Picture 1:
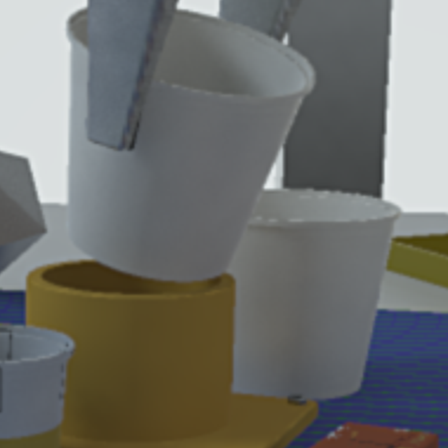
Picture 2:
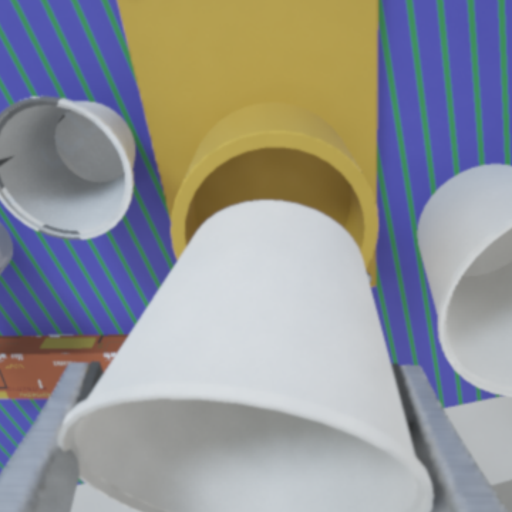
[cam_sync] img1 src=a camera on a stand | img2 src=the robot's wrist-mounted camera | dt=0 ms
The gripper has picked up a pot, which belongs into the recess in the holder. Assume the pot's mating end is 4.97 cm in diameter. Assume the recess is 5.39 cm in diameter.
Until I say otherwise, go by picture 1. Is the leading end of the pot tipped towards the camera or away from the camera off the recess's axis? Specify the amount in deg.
away, 14°
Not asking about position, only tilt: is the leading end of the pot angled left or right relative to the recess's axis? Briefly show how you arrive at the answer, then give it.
Leading end at (149, 242)
50 mm back along its center line: (184, 85)
If it were straight, that would be at (153, 72)
The difference has a component of 30.6 px right
At about 3.49 px/mm, that's 30.6 / 3.49 = 8.8 mm
Its tail end leans asin(8.8 / 50) = 10° that way, so its leading end points left
Final answer: left
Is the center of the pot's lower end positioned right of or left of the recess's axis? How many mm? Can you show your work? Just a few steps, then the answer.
Leading end at (149, 242), recess at (131, 276)
Gap along the axis ≈ 10.8 mm
Pushed straight in, it lands at (149, 278)
Its miss has a component of 17.3 px right
Scale that way ≈ 3.38 px/mm
Offset = 17.3 / 3.38 = 5.1 mm
Final answer: right, 5.1 mm
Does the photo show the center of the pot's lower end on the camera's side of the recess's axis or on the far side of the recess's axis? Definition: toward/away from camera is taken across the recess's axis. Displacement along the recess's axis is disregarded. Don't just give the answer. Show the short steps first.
Picture 1: leading end at (149, 242), recess at (131, 276)
Picture 2: leading end at (274, 272), recess at (274, 237)
Let g be the gap along the axis, d the offset away from picture 1's camera, and s the offset to the right in picture 1
s ≈ 5.1 mm
In picture 1 it looks 10.2 mm out along the axis: 0.98 g + 0.19 d = 10.2
In picture 2 it looks -0.5 mm across the axis (right is positive): 0.93 d + 0.38 s = -0.5
Solving: g = 10.9 mm, d = -2.6 mm
Final answer: camera's side
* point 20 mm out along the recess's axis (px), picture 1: (133, 210)
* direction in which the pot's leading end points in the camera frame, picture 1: [-0.24, 0.87, 0.43]
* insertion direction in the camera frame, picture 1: [-0.04, 0.97, 0.22]
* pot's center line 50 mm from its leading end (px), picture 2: (247, 436)
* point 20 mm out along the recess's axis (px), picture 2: (276, 270)
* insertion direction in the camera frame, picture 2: [0.01, -0.52, 0.85]
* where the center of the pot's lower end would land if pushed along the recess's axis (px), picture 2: (273, 254)
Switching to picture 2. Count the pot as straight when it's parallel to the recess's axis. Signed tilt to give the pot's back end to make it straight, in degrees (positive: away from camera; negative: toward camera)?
-15°
